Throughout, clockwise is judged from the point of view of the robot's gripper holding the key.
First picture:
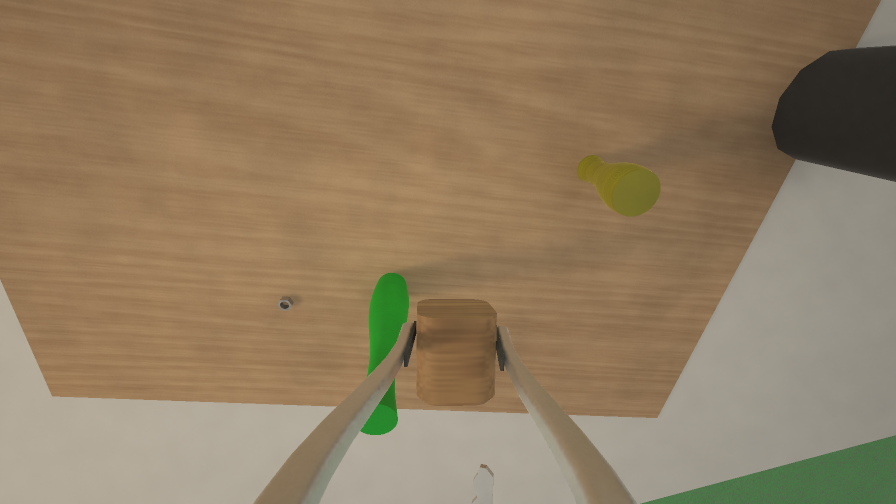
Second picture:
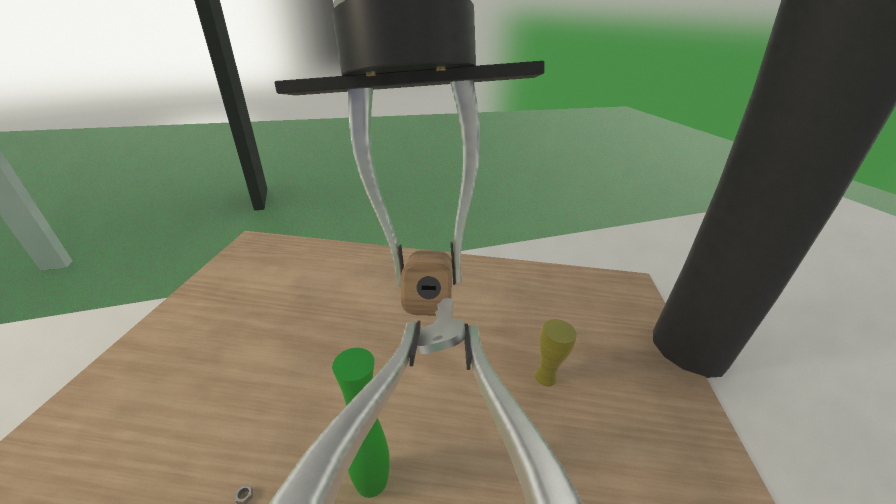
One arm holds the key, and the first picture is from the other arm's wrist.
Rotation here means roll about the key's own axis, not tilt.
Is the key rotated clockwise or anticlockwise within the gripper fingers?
anticlockwise
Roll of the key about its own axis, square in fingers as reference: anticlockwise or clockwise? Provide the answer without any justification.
anticlockwise
